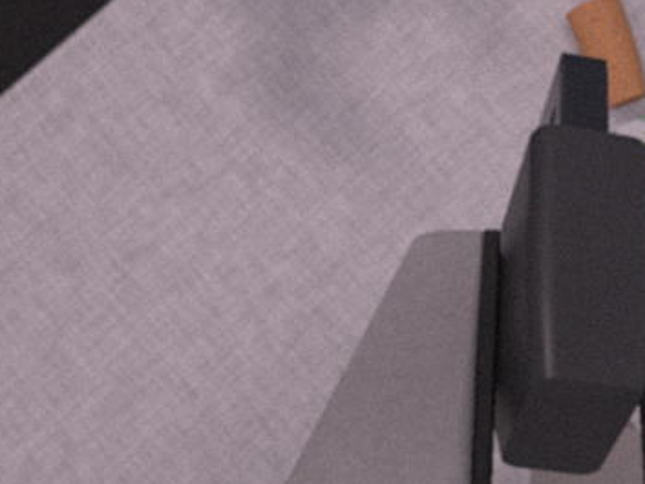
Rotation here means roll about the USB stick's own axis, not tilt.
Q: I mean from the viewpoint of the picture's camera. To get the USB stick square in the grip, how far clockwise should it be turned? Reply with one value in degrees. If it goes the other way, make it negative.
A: -13.8
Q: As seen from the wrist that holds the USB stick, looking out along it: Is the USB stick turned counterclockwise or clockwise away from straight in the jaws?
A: clockwise
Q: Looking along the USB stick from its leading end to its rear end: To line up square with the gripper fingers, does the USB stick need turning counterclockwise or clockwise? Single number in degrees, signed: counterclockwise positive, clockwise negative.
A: -13.8
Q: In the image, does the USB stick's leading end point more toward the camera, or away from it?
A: away
